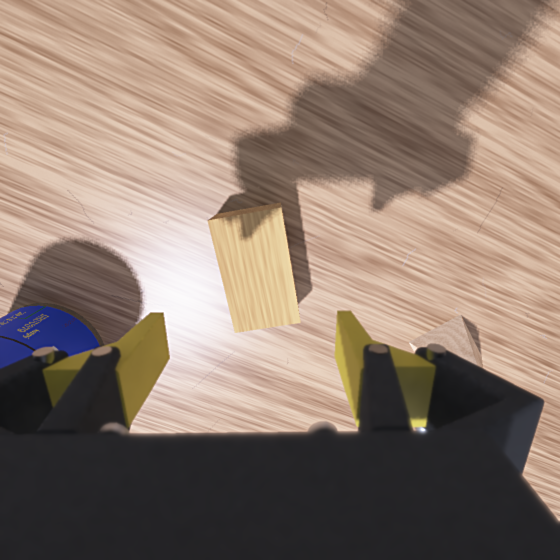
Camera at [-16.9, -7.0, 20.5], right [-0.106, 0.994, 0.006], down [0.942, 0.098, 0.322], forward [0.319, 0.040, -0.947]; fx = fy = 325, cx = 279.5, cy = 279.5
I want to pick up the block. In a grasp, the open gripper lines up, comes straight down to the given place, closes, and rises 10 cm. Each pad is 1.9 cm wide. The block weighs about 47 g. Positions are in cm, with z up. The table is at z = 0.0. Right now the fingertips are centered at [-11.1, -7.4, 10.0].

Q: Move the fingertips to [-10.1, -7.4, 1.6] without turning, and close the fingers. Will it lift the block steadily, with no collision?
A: Yes

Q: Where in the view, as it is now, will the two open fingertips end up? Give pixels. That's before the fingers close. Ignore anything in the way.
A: [211, 283] and [310, 282]

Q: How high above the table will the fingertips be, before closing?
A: 1.6 cm
